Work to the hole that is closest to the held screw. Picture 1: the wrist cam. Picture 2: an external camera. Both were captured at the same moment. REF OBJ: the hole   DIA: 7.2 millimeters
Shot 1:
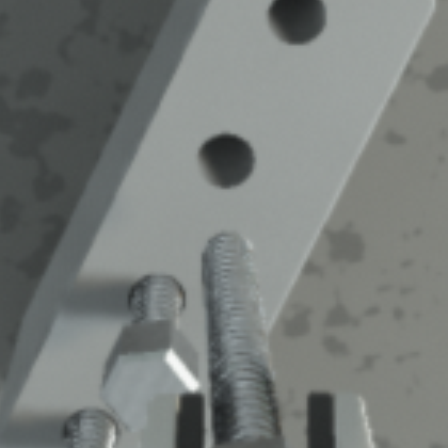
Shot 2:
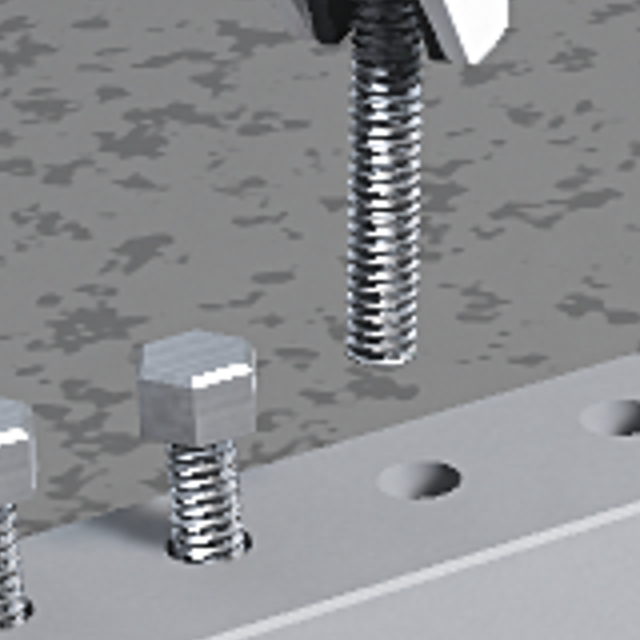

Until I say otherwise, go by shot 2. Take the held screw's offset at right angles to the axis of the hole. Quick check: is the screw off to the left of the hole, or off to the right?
It's off to the left.
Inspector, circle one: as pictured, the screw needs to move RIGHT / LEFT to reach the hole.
Right
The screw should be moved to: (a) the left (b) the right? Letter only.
b
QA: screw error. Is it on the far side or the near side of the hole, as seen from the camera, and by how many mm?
Near side, 4 mm
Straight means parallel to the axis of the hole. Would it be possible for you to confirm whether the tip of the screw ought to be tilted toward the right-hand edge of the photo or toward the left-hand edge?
It ought to be tilted toward the right-hand edge.
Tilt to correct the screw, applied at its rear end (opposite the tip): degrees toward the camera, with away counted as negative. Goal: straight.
2°
